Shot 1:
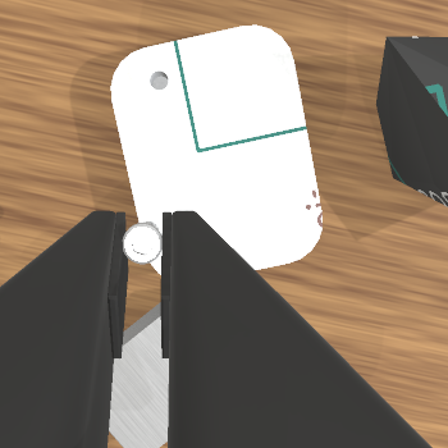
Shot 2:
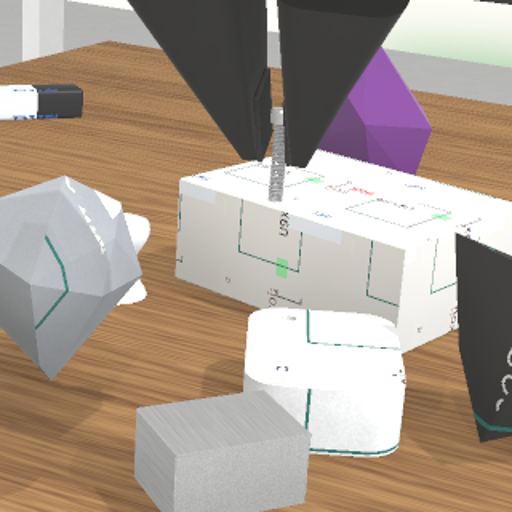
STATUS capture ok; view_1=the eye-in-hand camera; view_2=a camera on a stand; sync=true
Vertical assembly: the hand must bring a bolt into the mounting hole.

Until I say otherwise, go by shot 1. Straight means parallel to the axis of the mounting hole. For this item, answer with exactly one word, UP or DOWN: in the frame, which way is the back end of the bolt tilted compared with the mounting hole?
UP

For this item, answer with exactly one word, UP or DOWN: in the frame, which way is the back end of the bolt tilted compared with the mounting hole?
UP

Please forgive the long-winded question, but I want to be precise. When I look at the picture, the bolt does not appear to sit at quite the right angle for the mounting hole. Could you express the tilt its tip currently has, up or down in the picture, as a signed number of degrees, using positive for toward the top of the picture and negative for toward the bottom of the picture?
-2°

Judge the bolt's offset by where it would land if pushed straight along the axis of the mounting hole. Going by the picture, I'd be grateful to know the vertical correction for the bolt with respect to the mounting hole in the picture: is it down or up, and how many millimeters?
Up, 30.5 mm

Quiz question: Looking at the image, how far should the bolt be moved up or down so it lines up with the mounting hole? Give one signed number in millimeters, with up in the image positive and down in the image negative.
+30.5 mm

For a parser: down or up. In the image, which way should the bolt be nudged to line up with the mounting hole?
up
